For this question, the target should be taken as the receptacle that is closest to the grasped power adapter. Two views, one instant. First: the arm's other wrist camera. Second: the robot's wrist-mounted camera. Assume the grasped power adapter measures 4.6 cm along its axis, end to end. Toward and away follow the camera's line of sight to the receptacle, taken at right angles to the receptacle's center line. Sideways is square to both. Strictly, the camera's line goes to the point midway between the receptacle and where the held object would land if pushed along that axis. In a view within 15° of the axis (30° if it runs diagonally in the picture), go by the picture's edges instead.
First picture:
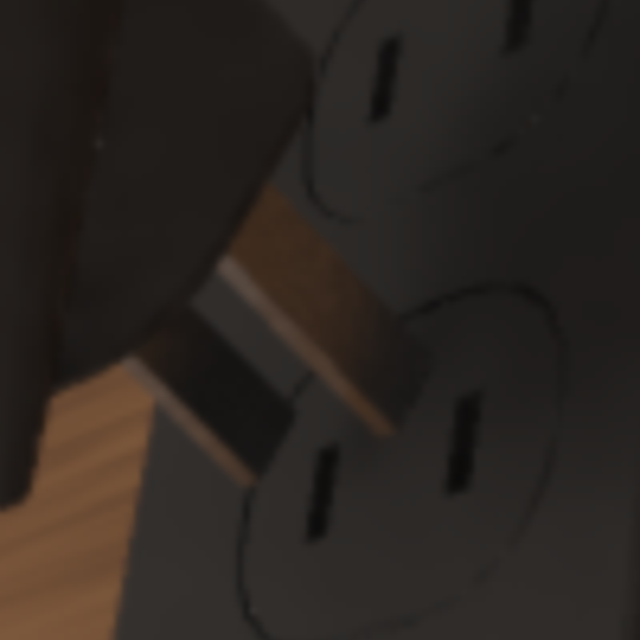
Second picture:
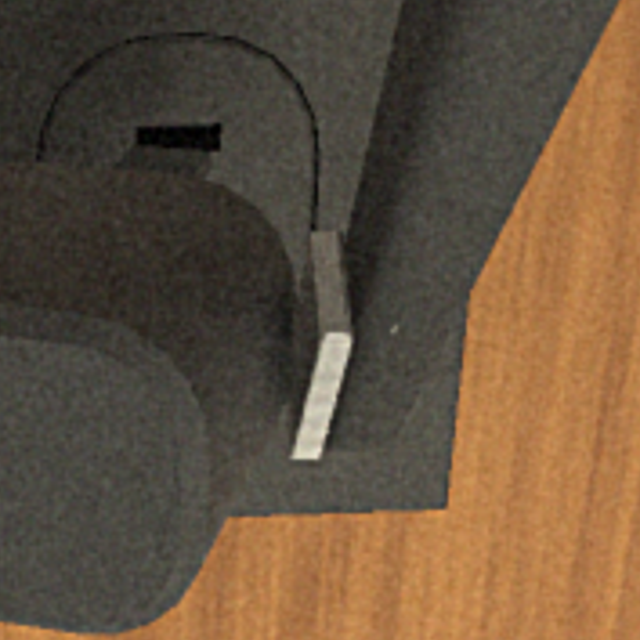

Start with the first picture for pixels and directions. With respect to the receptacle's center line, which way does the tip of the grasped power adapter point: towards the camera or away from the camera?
towards
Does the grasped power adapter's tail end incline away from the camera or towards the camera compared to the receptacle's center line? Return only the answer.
away
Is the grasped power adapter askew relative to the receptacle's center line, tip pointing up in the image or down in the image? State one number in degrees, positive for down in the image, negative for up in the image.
16
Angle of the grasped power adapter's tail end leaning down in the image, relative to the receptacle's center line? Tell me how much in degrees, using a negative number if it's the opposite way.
-16
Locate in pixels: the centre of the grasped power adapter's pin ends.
[340, 428]
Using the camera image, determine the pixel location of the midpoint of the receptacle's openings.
[390, 468]
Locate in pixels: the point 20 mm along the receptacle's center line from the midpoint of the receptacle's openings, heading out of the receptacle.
[150, 340]
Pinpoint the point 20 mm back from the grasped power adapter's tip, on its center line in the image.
[124, 207]
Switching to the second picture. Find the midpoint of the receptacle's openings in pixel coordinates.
[176, 217]
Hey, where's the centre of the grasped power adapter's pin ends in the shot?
[170, 236]
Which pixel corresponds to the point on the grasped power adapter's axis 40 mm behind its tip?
[18, 441]
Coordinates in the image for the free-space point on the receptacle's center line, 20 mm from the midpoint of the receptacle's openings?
[199, 305]
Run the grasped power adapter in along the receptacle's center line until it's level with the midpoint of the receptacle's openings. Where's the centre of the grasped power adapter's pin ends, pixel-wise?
[166, 217]
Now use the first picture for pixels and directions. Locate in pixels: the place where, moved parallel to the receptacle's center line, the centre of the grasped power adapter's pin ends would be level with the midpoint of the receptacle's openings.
[392, 456]
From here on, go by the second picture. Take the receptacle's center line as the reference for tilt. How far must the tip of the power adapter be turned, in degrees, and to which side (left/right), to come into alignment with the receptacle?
19 degrees, left
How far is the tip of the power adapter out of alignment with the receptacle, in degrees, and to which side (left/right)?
19 degrees, right
